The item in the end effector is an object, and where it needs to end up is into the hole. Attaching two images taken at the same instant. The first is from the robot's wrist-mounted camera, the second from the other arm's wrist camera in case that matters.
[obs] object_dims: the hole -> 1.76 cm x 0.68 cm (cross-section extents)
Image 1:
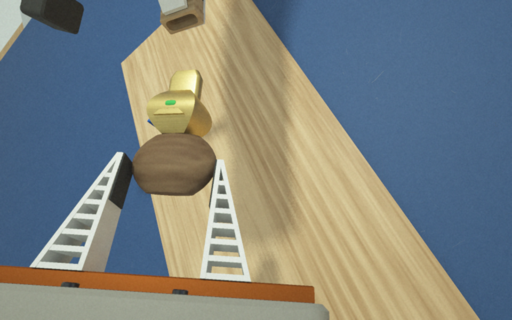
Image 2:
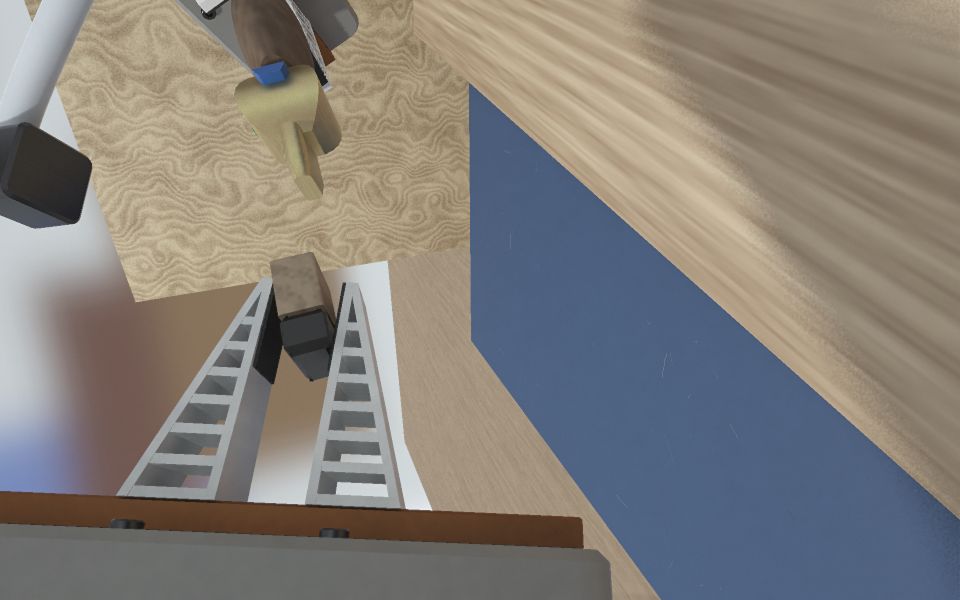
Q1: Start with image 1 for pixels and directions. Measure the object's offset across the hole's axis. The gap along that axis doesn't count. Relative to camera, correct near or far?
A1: Near
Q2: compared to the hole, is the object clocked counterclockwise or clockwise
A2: clockwise
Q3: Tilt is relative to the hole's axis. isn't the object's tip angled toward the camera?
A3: yes
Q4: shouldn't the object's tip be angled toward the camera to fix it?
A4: no
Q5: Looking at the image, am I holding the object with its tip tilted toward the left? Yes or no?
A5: No
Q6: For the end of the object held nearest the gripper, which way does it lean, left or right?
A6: left
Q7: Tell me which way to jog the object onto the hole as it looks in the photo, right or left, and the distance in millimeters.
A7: Left, 4 millimeters
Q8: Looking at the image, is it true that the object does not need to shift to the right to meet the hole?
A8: Yes
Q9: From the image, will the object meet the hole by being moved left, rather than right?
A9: Yes
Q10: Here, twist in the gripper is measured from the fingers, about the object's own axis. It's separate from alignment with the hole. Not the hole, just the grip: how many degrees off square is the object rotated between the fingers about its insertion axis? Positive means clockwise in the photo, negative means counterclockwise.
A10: -14°
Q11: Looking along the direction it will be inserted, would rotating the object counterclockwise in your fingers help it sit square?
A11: No
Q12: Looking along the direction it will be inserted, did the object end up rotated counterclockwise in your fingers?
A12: Yes
